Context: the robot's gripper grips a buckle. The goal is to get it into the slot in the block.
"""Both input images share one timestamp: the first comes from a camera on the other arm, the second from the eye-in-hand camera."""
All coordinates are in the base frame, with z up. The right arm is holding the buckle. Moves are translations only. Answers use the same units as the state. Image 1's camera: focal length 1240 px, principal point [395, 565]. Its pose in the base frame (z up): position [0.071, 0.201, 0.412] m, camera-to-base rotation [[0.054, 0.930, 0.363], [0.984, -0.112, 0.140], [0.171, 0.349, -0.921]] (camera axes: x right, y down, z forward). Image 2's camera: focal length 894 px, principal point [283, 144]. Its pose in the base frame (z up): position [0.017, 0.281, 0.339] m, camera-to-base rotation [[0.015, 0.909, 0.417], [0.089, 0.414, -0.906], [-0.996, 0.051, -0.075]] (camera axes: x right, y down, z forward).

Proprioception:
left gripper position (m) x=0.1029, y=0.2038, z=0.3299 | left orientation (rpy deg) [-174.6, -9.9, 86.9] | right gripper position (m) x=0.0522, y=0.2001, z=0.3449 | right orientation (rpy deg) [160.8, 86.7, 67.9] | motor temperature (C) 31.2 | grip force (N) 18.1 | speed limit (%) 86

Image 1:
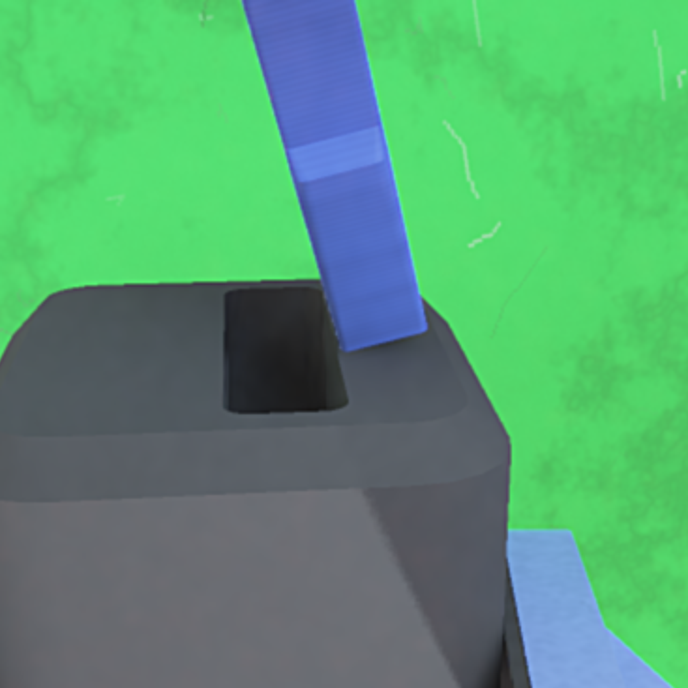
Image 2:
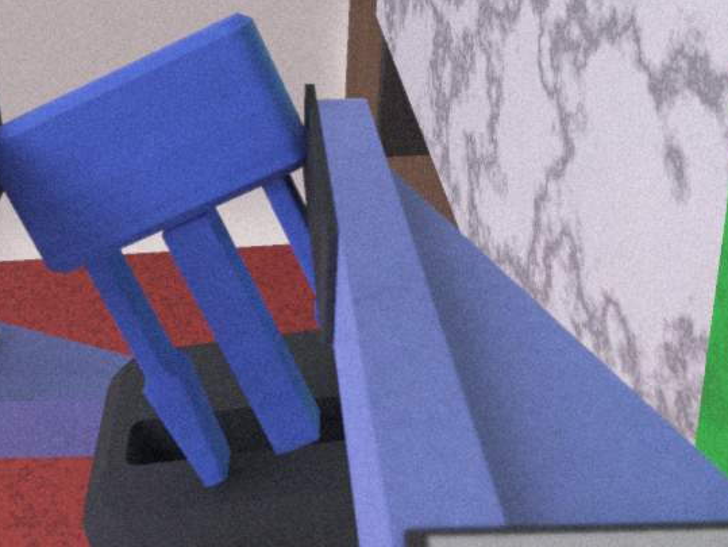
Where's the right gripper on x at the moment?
0.0522 m
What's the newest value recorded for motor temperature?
31.2 C
